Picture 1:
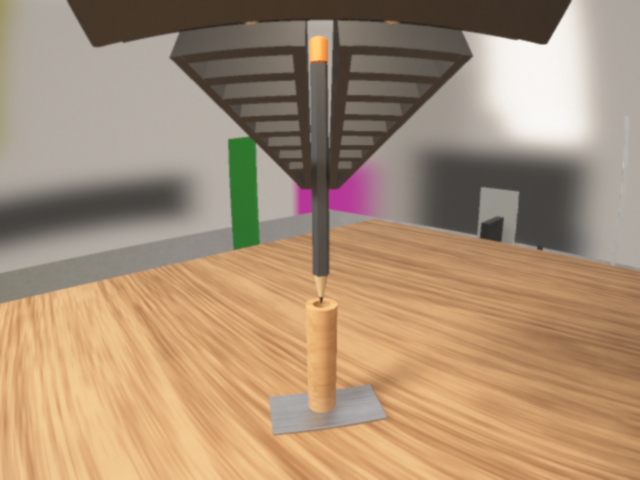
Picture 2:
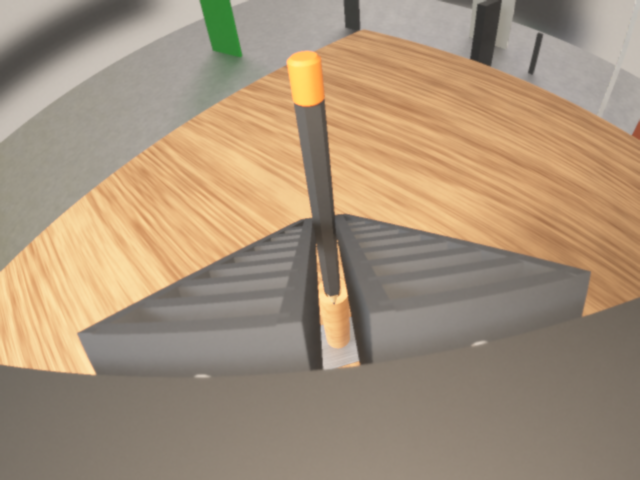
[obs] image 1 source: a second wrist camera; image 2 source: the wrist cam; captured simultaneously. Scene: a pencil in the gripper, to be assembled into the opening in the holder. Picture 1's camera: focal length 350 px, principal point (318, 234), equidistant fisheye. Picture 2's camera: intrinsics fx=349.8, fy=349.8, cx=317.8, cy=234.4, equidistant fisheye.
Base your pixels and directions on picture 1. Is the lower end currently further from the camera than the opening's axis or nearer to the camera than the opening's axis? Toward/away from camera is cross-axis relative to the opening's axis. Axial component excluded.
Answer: nearer

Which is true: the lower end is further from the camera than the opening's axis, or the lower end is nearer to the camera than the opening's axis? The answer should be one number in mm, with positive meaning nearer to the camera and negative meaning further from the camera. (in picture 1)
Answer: 12

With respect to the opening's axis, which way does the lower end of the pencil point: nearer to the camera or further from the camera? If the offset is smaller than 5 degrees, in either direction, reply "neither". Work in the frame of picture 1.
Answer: neither
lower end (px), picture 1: (321, 303)
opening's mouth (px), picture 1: (321, 304)
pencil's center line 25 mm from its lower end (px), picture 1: (320, 258)
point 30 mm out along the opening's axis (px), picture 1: (321, 254)
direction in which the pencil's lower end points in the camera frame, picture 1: [0.01, 0.97, 0.24]
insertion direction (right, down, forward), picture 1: [0.01, 0.97, 0.24]
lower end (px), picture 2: (334, 303)
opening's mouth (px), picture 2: (332, 290)
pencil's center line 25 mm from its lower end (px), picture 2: (331, 281)
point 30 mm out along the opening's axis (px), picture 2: (329, 262)
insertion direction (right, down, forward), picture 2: [0.09, 0.61, 0.79]
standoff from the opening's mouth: 6 mm
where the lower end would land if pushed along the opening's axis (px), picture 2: (334, 308)
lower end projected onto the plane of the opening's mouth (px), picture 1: (321, 313)
